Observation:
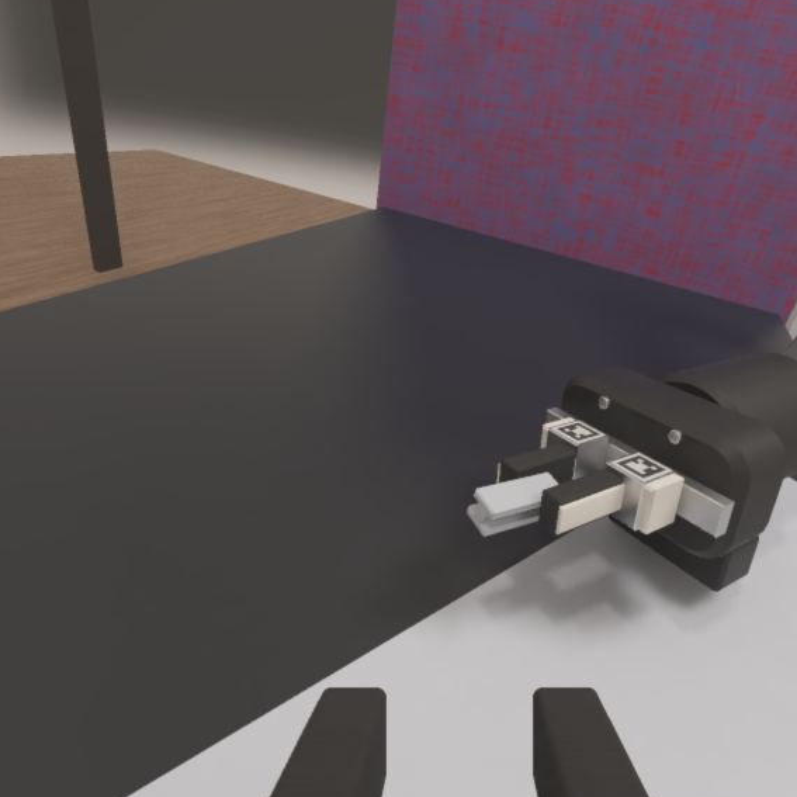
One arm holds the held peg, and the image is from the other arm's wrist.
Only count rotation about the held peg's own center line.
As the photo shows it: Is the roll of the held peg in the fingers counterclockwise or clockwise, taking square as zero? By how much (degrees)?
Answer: Clockwise, 17 degrees
